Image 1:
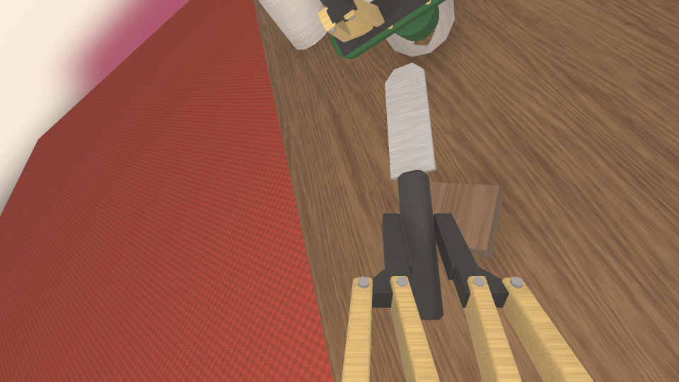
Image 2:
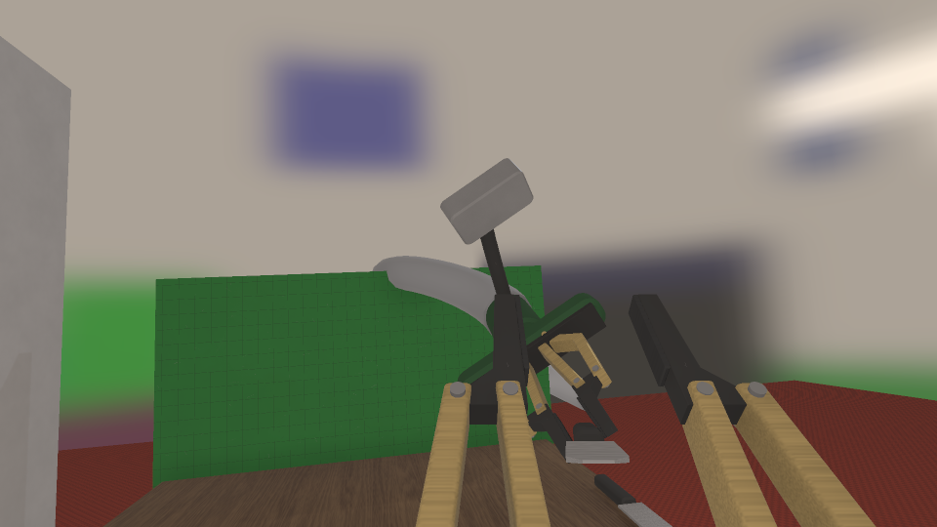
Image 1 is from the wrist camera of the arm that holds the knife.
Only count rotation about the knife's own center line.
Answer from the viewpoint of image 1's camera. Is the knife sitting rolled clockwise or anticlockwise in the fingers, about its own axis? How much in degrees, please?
31° anticlockwise

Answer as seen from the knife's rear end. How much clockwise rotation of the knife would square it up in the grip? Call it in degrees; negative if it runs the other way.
31

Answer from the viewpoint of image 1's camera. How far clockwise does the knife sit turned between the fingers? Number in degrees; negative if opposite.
-31
